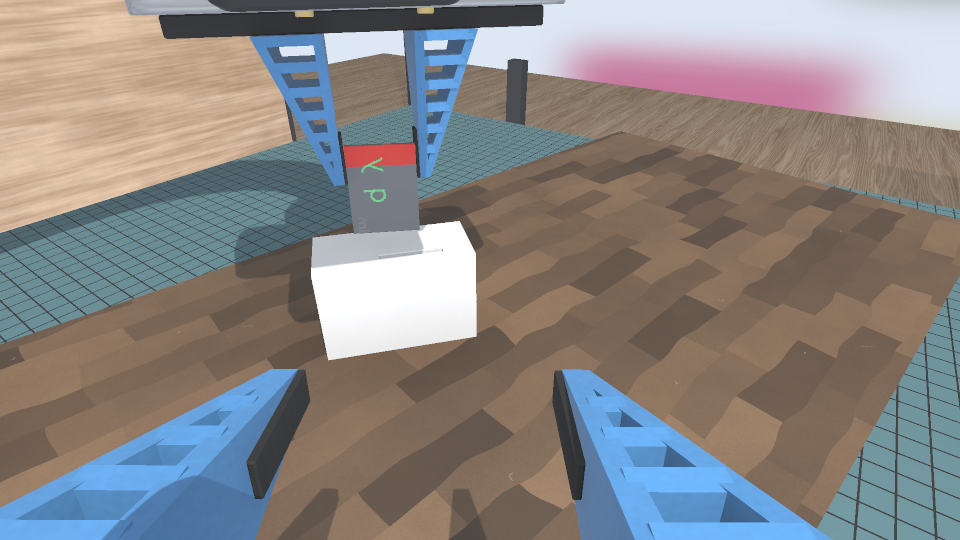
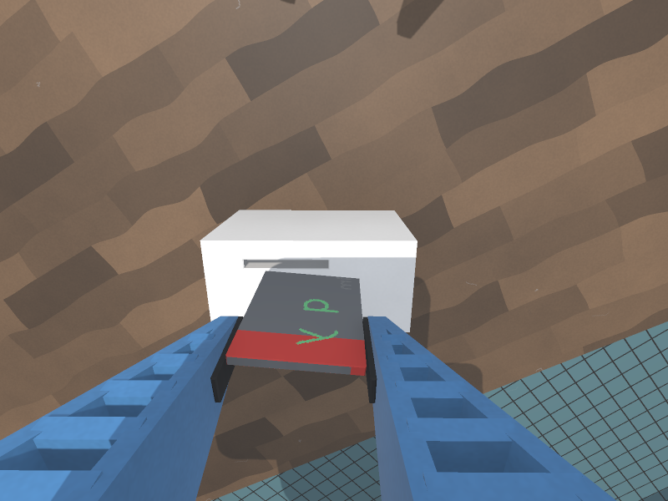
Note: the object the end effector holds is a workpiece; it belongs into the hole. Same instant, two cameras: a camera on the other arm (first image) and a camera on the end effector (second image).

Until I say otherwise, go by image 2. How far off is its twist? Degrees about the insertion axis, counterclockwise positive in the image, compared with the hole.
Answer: -5

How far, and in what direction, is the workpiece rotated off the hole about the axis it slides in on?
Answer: 5 degrees clockwise

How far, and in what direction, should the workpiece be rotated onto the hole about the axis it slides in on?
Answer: 5 degrees counterclockwise

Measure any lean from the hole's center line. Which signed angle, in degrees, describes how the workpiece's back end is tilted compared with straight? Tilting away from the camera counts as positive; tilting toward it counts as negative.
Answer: +5°

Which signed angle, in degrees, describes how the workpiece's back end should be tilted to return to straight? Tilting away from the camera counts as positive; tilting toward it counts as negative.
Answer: -5°

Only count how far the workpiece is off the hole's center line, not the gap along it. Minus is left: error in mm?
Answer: 7.8 mm

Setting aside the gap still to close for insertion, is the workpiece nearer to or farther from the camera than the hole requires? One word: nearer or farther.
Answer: nearer

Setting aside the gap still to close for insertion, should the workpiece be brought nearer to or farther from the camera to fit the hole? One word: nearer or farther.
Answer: farther

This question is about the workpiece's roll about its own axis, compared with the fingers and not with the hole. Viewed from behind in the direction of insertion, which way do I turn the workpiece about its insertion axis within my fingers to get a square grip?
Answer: Anticlockwise
